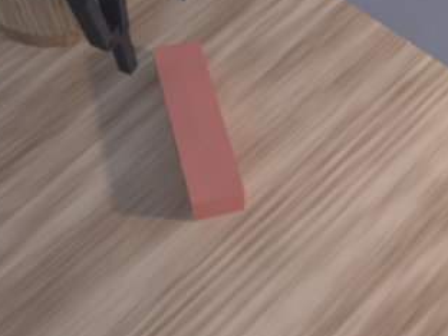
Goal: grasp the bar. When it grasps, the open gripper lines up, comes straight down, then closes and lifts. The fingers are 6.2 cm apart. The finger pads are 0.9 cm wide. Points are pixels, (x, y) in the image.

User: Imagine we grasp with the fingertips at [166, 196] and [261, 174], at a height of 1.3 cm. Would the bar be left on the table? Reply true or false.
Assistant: false
